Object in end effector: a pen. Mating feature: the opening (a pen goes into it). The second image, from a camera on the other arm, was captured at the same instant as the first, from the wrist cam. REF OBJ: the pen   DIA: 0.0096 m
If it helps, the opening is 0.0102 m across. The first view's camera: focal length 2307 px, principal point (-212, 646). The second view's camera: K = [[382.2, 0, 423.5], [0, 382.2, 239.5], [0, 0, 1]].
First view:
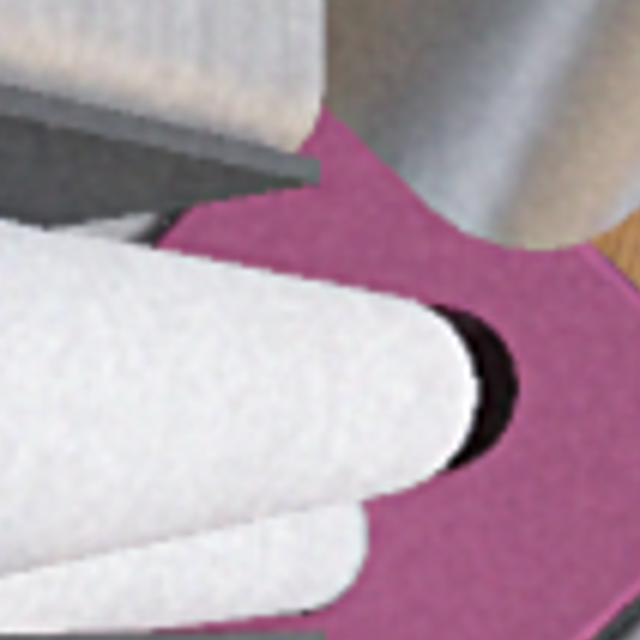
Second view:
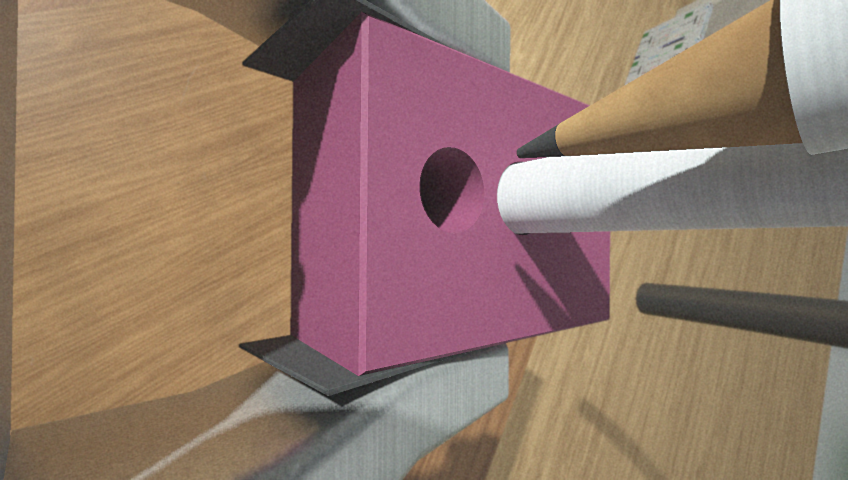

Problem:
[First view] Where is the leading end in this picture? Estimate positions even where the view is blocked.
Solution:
(437, 394)
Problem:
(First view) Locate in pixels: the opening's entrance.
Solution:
(432, 390)
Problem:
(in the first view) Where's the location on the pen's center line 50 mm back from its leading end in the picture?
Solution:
(214, 397)
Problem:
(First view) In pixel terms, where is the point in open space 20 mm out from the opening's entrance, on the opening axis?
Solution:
(357, 369)
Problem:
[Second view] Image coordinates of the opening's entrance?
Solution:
(454, 190)
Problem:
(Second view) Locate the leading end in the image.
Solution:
(519, 153)
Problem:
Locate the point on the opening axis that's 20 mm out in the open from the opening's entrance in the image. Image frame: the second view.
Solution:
(626, 162)
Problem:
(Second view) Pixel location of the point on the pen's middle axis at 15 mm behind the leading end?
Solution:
(709, 95)
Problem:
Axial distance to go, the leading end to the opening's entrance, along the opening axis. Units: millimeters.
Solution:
10.6 mm
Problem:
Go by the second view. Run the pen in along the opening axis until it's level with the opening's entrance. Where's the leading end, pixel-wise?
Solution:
(447, 170)
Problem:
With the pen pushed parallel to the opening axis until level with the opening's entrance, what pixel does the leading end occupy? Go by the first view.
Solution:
(472, 403)
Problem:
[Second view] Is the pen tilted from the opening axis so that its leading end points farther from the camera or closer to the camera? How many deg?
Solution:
Closer, 2°
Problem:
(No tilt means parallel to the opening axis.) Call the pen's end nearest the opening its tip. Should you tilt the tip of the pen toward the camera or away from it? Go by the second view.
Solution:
away
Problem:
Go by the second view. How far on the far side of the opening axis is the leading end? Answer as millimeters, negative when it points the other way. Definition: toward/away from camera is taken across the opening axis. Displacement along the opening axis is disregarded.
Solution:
-0.5
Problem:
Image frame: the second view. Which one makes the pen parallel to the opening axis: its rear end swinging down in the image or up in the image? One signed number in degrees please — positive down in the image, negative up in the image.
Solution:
3
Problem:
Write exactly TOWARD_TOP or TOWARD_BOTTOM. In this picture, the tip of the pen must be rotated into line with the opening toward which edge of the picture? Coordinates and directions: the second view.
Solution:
TOWARD_TOP
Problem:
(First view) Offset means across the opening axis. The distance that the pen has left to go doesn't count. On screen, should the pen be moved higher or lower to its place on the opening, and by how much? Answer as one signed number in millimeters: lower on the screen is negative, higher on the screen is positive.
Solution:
+0.9 mm
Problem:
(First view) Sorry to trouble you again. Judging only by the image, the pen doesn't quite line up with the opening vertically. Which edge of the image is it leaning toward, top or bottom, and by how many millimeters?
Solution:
Bottom, 0.9 mm
